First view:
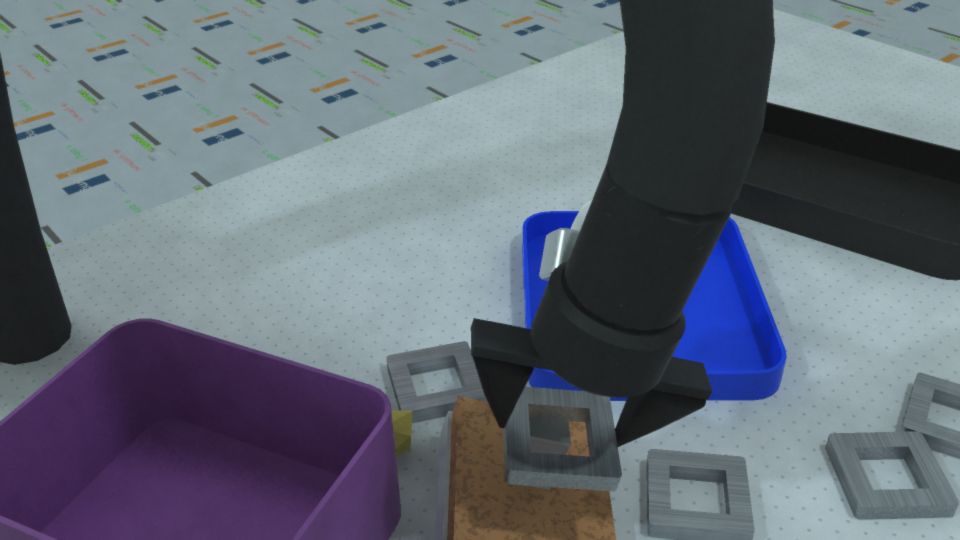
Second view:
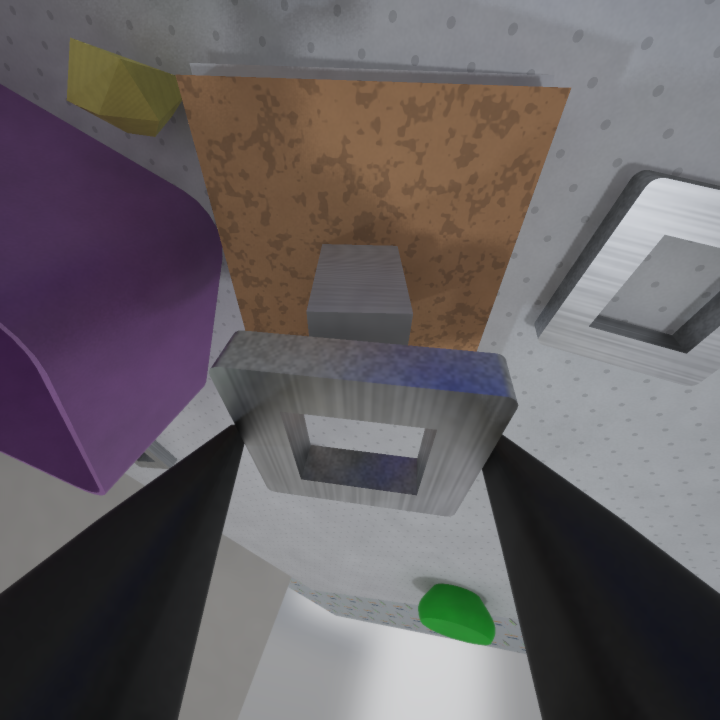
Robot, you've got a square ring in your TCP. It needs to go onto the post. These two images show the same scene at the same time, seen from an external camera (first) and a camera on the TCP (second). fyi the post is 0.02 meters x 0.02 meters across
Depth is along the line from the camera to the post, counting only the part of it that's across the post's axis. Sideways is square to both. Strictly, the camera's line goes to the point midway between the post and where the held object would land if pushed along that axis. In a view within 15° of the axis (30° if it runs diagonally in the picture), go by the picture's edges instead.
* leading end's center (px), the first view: (557, 443)
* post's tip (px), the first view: (549, 424)
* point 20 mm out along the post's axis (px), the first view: (562, 394)
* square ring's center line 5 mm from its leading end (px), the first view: (559, 436)
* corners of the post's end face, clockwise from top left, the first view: (527, 405), (567, 413), (571, 444), (529, 436)
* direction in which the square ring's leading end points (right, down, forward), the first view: [-0.13, 0.77, 0.63]
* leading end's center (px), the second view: (363, 420)
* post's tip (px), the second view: (358, 353)
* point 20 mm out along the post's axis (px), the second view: (358, 434)
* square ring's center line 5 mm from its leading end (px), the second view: (360, 439)
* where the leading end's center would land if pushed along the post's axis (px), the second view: (363, 404)
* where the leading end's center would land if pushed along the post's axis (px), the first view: (554, 450)

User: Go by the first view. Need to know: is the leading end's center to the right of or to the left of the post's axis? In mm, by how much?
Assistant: 7 mm right

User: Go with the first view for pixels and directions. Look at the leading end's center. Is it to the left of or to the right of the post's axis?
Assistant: right

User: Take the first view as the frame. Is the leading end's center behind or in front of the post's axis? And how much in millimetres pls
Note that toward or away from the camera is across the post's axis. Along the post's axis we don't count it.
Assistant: 15 mm in front

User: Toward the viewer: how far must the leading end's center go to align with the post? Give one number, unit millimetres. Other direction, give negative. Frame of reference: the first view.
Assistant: -15

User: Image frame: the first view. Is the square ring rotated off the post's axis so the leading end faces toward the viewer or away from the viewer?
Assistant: away

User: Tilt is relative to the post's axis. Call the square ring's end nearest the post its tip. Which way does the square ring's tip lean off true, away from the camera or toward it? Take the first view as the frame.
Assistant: Away

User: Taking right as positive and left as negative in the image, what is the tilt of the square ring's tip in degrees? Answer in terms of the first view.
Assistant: 6°

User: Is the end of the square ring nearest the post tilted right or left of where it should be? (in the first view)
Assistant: right

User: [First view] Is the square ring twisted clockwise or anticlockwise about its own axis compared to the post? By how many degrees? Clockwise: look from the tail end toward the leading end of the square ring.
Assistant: 1° anticlockwise

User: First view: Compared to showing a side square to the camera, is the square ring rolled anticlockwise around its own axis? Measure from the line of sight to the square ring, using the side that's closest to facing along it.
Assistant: yes

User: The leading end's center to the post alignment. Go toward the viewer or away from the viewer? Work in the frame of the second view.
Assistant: toward

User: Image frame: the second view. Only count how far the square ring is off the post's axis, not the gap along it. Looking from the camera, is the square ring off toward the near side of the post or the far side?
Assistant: Far side
